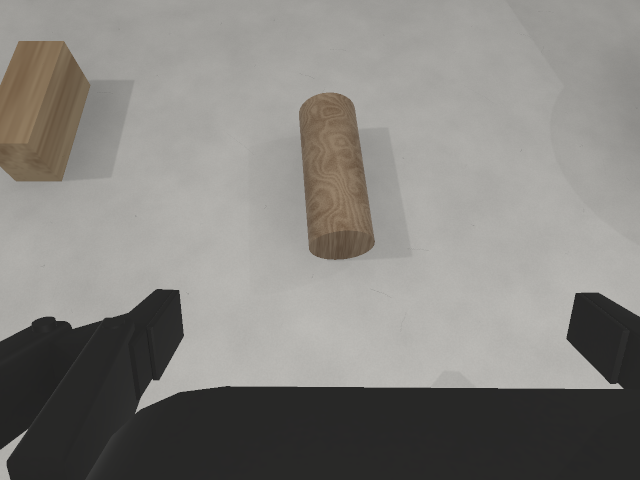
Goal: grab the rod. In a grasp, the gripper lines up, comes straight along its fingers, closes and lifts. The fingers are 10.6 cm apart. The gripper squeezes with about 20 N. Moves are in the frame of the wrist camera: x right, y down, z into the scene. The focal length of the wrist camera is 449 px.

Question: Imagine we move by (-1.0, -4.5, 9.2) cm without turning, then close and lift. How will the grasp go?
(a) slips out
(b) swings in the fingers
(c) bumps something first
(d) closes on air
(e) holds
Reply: d
